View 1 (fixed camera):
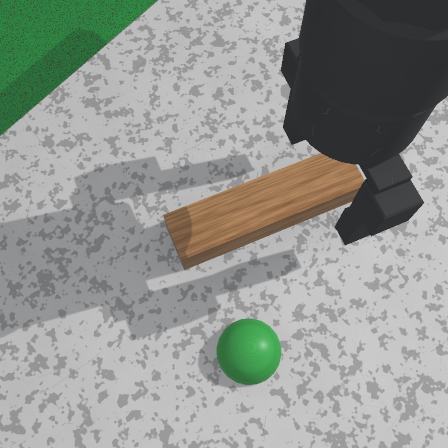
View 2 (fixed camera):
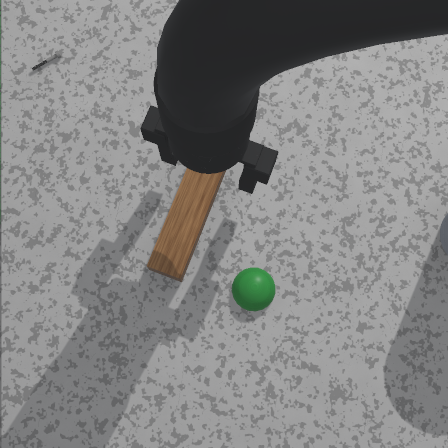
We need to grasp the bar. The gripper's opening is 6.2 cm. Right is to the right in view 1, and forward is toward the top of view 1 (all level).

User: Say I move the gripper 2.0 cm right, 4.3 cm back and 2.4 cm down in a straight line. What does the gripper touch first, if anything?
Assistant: The bar
